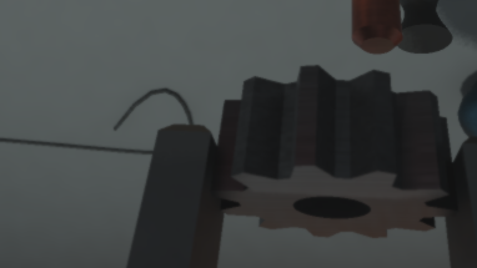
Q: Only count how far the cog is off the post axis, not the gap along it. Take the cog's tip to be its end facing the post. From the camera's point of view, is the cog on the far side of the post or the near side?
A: The far side
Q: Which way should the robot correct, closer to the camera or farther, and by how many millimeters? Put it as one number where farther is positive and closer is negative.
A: -2.8 mm
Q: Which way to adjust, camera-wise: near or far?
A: Near.
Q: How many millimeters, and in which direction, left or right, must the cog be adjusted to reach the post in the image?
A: 8.7 mm, right
